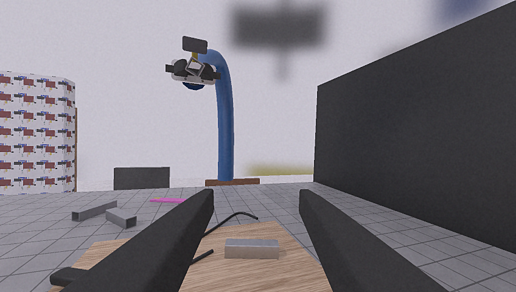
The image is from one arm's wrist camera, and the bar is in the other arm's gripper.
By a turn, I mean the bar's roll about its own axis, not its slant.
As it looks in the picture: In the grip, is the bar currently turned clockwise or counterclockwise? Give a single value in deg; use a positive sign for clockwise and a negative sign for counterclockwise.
26
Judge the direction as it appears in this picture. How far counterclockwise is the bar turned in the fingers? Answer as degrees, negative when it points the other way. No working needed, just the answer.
-26
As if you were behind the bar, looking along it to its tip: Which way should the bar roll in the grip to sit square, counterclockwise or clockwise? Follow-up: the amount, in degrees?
26° clockwise
